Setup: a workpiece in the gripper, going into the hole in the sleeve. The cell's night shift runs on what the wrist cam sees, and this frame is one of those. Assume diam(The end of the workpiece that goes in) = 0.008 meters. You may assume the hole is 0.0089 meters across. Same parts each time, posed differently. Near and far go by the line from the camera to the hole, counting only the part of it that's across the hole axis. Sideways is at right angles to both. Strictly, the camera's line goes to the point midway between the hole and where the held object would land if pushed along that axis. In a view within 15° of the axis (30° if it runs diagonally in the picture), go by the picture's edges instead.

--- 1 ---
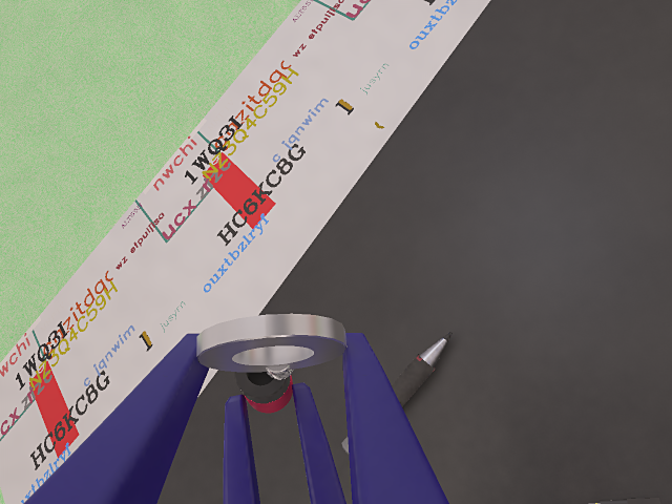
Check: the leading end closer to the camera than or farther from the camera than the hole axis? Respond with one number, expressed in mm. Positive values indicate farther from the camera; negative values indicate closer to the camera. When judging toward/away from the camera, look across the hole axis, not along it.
-3.1

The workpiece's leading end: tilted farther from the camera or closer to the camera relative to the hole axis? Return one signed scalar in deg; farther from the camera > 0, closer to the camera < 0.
+3

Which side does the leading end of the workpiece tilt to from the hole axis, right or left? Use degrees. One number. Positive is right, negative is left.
+1
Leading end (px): (280, 365)
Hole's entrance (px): (261, 370)
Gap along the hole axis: 8.7 mm

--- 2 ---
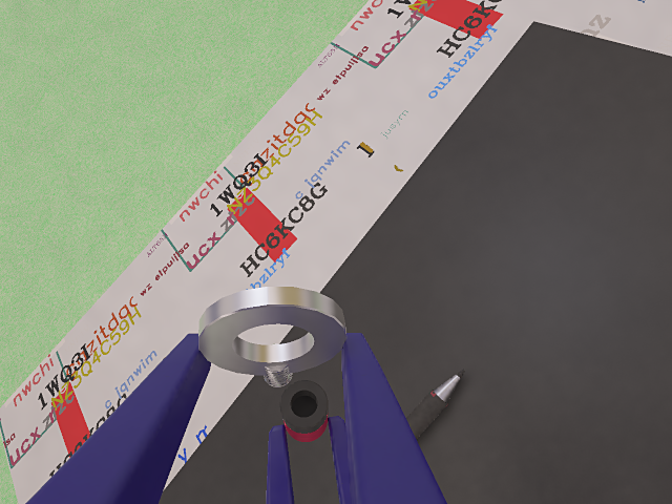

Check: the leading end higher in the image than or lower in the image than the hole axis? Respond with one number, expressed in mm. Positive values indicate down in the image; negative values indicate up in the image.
+0.5

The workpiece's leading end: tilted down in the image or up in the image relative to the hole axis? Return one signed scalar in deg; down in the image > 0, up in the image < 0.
+8

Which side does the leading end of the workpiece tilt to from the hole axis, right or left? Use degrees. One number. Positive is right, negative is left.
-1
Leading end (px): (278, 374)
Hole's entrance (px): (304, 403)

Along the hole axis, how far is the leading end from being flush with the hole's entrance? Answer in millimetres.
Hard to tell when looking along the axis: probably 20 to 39 mm. A look from the side would help.

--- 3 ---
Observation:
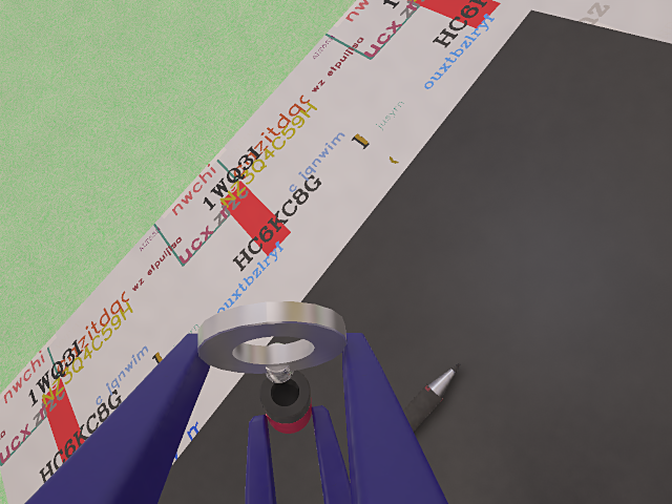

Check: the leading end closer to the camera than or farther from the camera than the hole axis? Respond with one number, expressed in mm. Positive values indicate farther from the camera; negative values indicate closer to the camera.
0.0

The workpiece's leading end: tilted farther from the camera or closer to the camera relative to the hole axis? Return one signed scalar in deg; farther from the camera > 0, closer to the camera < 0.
0

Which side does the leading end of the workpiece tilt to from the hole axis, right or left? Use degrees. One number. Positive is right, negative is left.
0
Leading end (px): (279, 369)
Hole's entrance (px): (285, 392)
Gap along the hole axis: 23.3 mm
